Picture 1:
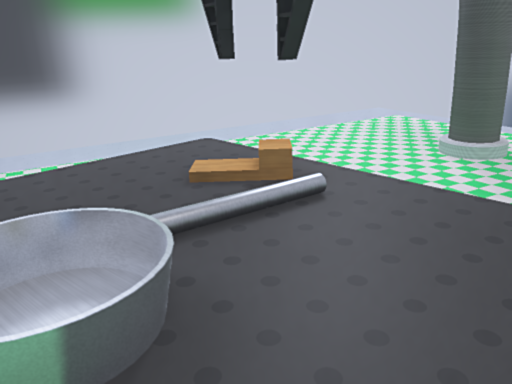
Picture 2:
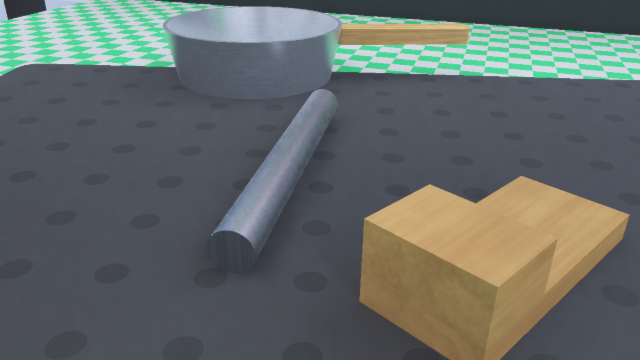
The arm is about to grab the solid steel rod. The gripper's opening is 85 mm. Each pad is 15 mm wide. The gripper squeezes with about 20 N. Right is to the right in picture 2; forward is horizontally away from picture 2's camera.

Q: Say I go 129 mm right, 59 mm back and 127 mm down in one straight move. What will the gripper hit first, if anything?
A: Nothing
